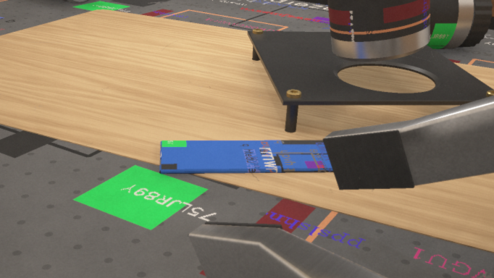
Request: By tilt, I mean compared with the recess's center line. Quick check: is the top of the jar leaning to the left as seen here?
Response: Yes.
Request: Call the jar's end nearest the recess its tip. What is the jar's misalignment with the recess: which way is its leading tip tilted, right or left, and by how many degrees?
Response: Right, 12 degrees
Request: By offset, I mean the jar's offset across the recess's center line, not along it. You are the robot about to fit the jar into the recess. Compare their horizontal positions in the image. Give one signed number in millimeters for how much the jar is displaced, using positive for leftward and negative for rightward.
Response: +5 mm
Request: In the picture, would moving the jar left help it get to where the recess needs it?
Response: No
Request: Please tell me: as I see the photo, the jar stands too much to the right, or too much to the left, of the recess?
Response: Too much to the left
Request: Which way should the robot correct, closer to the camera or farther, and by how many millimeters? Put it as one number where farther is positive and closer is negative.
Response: +10 mm
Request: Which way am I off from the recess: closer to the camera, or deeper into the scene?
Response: Closer to the camera.
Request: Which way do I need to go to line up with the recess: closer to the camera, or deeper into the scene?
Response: Deeper into the scene.
